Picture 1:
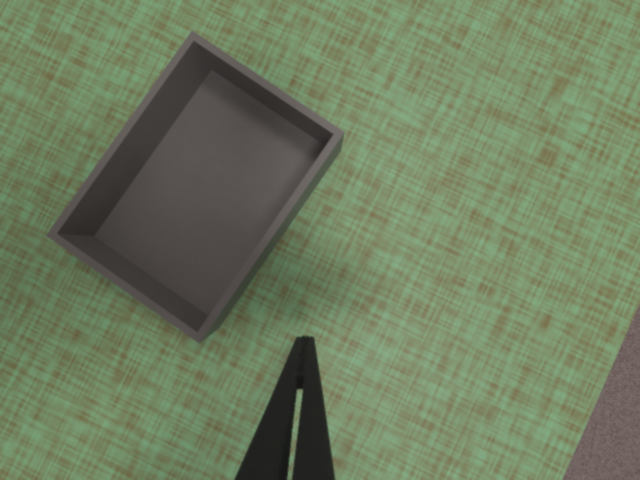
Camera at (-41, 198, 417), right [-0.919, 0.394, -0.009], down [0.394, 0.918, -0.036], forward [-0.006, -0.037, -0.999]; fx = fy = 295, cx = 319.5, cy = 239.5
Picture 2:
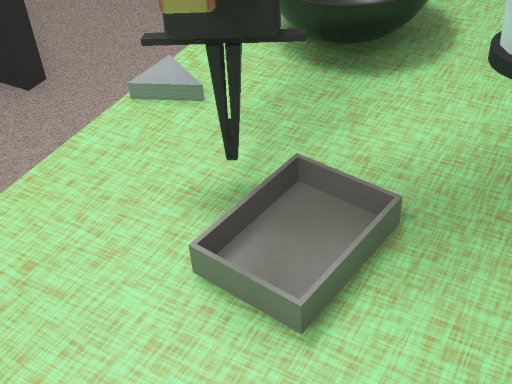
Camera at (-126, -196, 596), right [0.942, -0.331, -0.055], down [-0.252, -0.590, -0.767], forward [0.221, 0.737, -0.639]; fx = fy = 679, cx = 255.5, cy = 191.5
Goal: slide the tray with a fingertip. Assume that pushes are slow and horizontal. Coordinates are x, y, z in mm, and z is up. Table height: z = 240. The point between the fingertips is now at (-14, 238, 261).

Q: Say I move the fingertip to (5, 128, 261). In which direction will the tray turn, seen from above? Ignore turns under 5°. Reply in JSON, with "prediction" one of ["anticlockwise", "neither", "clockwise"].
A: {"prediction": "neither"}
